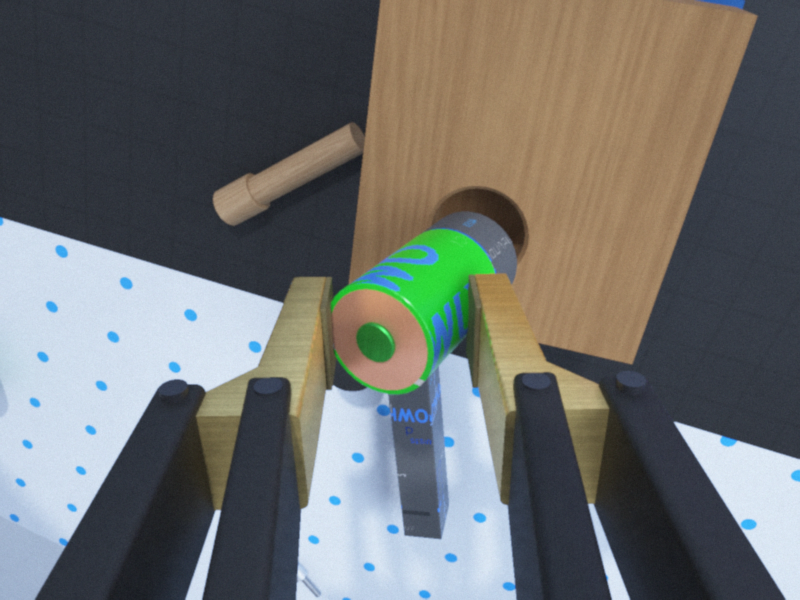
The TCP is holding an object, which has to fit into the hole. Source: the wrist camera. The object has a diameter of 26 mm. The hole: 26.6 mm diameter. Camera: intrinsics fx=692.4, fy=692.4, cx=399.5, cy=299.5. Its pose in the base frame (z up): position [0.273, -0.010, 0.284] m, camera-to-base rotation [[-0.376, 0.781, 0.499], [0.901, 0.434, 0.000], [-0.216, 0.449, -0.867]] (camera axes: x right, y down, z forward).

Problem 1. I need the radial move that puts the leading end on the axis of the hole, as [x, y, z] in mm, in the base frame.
[-1.2, -0.6, 0.0]
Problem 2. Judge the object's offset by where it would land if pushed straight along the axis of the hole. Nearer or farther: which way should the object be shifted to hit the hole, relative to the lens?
Nearer
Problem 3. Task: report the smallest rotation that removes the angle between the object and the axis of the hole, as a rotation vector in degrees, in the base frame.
[-15, -5, 0]
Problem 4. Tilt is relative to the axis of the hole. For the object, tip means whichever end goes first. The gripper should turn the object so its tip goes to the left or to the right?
So the tip goes to the left.
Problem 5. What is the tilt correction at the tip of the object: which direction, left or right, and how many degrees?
Left, 15°
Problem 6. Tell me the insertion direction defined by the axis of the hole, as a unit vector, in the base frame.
[0.00, 0.00, -1.00]
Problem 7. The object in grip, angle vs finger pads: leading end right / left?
right
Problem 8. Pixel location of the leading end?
[470, 258]
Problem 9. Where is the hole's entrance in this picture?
[476, 235]
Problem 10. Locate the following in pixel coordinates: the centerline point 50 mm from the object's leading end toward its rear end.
[377, 341]
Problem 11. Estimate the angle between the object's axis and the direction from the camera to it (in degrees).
31°
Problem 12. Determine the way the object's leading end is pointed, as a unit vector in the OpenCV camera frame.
[0.47, -0.40, 0.79]
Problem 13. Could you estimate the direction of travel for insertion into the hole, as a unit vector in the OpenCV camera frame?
[0.22, -0.45, 0.87]
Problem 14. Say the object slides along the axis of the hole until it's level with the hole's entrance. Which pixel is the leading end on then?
[476, 239]
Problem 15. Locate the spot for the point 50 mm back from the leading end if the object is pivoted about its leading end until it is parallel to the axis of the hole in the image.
[439, 355]
